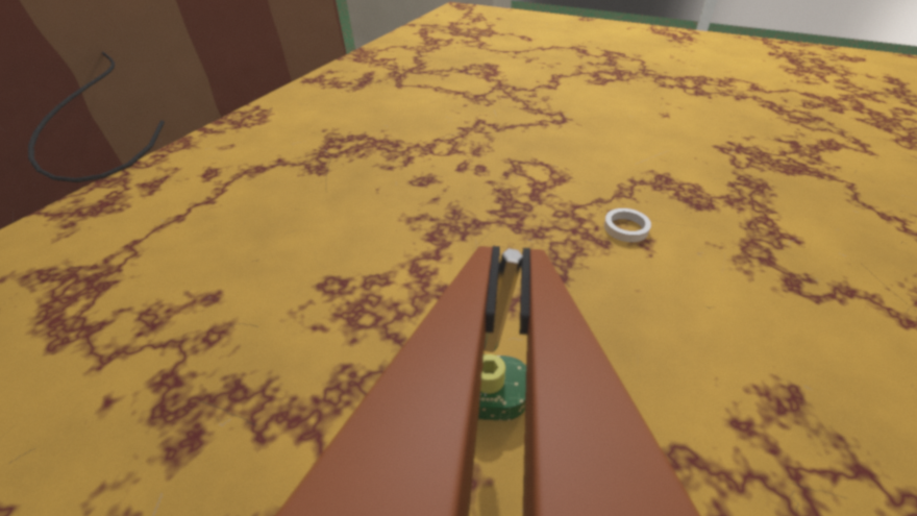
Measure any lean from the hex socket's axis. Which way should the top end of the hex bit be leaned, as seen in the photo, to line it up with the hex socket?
Left
